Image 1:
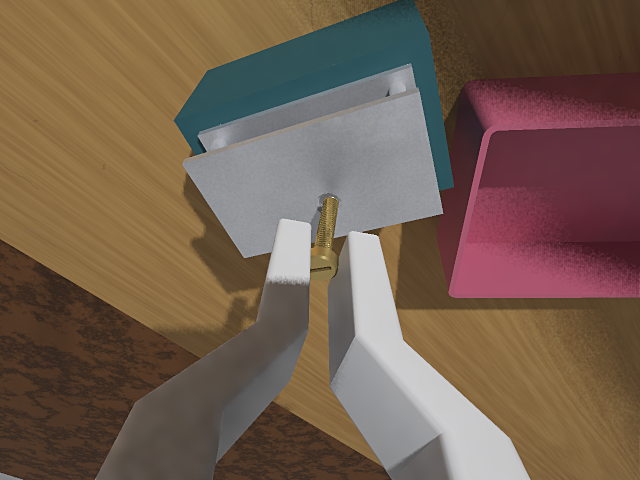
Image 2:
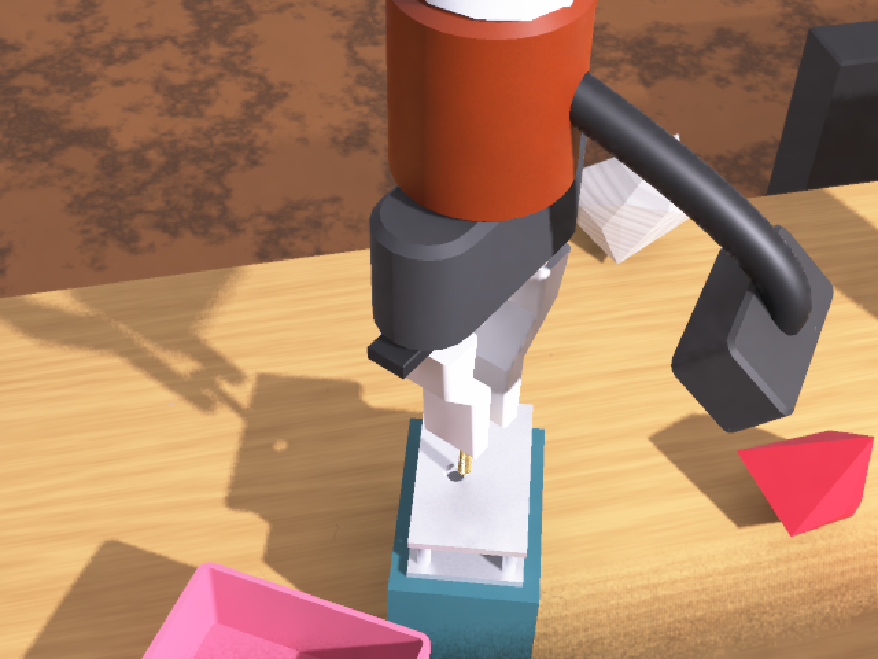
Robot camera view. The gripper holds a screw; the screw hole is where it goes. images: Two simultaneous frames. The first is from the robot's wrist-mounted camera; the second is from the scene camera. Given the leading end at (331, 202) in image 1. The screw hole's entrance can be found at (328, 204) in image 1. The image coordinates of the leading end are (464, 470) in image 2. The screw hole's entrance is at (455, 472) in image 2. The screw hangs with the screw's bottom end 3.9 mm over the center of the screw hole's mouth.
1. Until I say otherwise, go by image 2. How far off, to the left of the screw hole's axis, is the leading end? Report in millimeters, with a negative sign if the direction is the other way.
-3.2
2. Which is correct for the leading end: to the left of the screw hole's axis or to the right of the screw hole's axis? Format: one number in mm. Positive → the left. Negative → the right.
-3.2
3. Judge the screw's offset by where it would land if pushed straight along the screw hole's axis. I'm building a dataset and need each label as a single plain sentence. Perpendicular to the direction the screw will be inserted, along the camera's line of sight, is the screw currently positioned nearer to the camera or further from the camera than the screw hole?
It is positioned nearer to the camera.
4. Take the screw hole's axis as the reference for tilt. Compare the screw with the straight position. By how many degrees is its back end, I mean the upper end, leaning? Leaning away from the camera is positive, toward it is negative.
+4°
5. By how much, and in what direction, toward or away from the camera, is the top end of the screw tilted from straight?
4° away from the camera
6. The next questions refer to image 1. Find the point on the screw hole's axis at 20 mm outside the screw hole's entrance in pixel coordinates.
(326, 247)
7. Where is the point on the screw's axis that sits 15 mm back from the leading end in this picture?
(325, 235)
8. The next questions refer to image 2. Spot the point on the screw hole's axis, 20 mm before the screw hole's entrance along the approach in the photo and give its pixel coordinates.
(457, 436)
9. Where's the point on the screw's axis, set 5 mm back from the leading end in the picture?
(465, 460)
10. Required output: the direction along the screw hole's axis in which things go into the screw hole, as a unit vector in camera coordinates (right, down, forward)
[-0.03, 0.72, 0.69]
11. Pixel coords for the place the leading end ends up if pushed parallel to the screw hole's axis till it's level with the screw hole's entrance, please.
(463, 477)
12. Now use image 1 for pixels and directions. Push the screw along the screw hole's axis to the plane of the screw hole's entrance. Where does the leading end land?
(331, 195)
